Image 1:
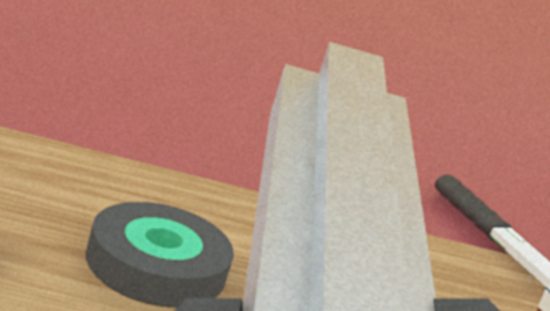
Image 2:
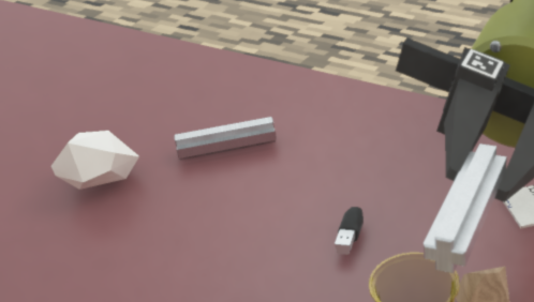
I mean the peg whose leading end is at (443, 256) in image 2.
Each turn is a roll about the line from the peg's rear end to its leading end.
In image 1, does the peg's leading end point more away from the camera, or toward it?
away
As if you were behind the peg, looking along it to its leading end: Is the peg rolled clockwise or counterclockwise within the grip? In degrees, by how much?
17° clockwise
